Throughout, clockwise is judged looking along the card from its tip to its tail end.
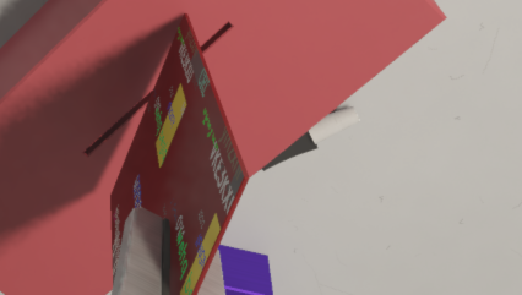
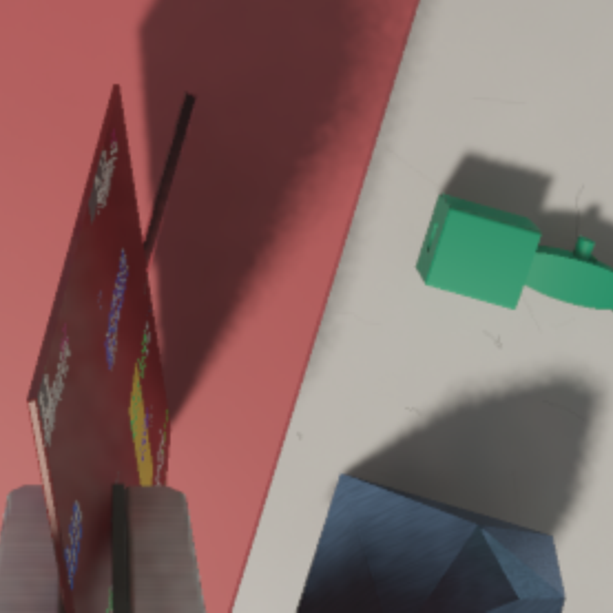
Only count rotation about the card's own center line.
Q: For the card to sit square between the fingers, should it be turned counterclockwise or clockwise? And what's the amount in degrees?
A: Counterclockwise, 9°
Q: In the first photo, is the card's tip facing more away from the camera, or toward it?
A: Away
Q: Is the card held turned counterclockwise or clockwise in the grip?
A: Clockwise
